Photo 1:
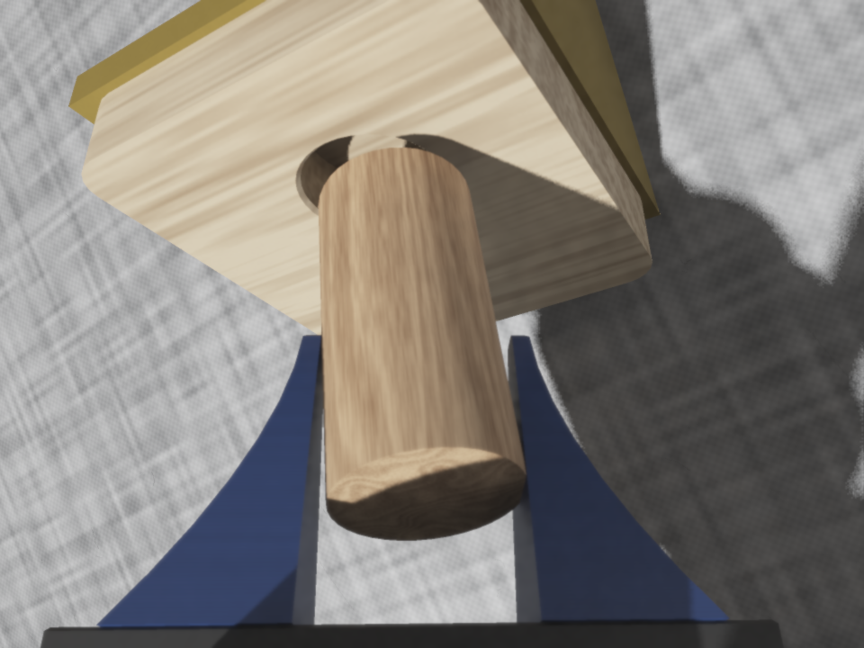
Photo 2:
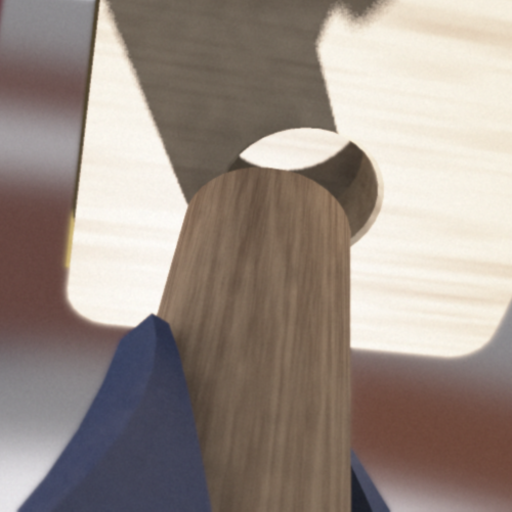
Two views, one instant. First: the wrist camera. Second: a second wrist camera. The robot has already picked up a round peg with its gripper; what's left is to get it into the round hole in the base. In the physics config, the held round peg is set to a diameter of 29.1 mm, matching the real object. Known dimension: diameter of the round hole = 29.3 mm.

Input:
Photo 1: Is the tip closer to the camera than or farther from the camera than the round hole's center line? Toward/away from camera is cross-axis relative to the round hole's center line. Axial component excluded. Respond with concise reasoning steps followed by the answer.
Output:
Photo 1: tip at (395, 207), round hole at (373, 187)
Photo 2: tip at (266, 235), round hole at (300, 199)
Let g be the gap along the axis, d the offset away from photo 1's camera, and s the offset to the right in photo 1
s ≈ 4.4 mm
In photo 1 it looks 3.7 mm out along the axis: 0.78 g + 0.63 d - 0.01 s = 3.7
In photo 2 it looks 4.7 mm out along the axis: 0.59 g - 0.41 d - 0.7 s = 4.7
Solving: g = 9.3 mm, d = -5.6 mm
Answer: Closer

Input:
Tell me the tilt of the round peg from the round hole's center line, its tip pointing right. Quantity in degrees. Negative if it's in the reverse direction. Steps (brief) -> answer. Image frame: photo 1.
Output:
Tip at (395, 207)
50 mm back along its center line: (420, 434)
If it were straight, that would be at (391, 458)
The difference has a component of 27.5 px right
At about 6.41 px/mm, that's 27.5 / 6.41 = 4.3 mm
Its tail end leans asin(4.3 / 50) = 5° that way, so its tip points left
Answer: -5

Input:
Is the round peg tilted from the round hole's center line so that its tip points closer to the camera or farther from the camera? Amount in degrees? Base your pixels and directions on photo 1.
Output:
Farther, 10°

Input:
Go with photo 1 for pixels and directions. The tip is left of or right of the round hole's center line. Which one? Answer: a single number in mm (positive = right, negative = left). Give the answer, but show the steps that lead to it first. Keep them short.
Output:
Tip at (395, 207), round hole at (373, 187)
Gap along the axis ≈ 9.3 mm
Pushed straight in, it lands at (395, 170)
Its miss has a component of 22.2 px right
Scale that way ≈ 5.01 px/mm
Offset = 22.2 / 5.01 = 4.4 mm
Answer: 4.4
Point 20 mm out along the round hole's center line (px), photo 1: (370, 270)
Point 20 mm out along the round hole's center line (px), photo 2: (316, 270)
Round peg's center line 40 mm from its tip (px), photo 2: (238, 436)
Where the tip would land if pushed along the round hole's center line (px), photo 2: (261, 203)
